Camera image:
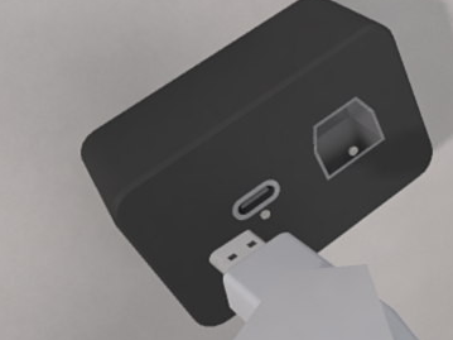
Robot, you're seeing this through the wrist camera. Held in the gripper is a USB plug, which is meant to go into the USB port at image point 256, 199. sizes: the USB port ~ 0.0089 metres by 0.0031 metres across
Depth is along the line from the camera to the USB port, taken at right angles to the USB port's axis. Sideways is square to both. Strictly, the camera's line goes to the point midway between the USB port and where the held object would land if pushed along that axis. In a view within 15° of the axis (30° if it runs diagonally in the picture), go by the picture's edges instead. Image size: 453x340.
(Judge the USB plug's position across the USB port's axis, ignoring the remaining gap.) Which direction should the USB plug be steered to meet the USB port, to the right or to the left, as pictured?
It should be steered to the right.
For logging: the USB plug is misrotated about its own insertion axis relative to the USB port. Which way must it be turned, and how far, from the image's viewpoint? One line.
counterclockwise 15 degrees
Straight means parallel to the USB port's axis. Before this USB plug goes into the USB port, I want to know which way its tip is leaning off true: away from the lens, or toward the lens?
Toward the lens
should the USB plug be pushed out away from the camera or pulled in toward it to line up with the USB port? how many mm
pushed out away from the camera, 17.5 mm
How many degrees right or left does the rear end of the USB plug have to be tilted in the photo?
10° left.
